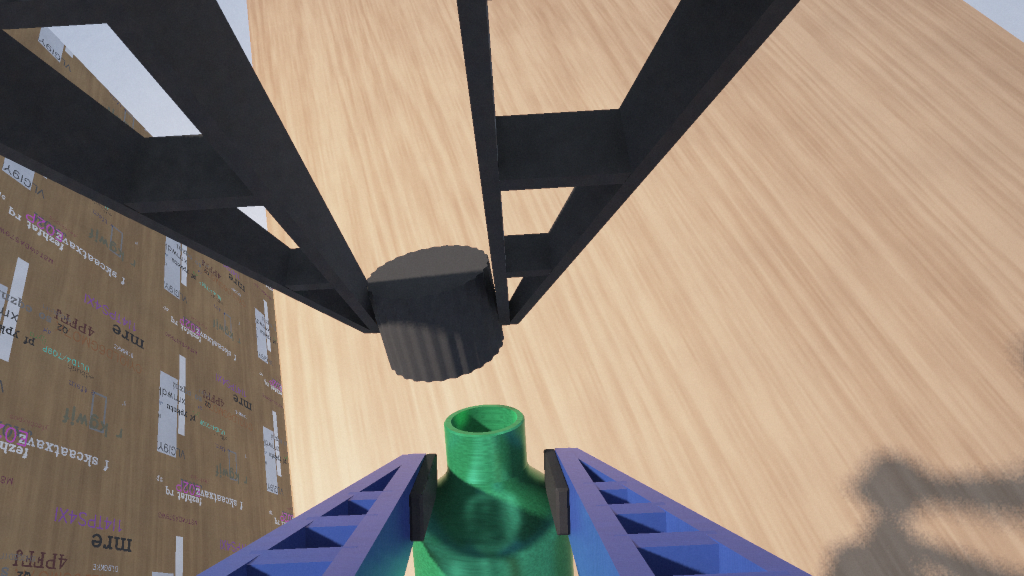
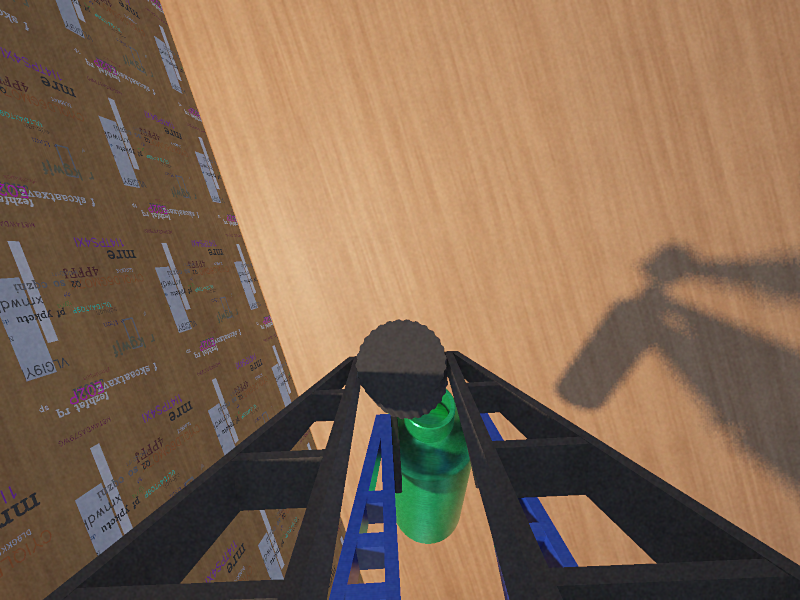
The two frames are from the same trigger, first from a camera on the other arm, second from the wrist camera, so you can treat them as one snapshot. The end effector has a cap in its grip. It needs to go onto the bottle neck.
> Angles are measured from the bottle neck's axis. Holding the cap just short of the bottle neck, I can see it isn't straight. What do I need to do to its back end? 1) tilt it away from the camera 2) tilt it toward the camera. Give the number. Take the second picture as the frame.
1

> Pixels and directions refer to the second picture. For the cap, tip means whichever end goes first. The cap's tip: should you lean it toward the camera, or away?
toward

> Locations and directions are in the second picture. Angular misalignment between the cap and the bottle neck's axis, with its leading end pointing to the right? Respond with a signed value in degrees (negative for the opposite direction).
5
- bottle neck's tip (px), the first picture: (484, 418)
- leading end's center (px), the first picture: (446, 347)
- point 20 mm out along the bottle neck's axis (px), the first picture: (477, 323)
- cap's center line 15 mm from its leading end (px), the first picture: (430, 280)
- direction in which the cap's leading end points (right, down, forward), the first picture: [0.16, 0.89, 0.44]
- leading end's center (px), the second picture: (407, 378)
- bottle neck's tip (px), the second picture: (429, 404)
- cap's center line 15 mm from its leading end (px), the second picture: (401, 363)
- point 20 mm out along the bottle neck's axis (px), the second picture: (430, 369)
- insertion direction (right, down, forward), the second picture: [0.05, 0.68, 0.73]
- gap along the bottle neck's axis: 15.6 mm
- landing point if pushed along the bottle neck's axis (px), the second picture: (409, 404)
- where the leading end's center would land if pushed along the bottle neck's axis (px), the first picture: (452, 420)

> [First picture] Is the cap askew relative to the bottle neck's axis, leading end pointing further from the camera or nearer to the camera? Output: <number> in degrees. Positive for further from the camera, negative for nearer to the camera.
17
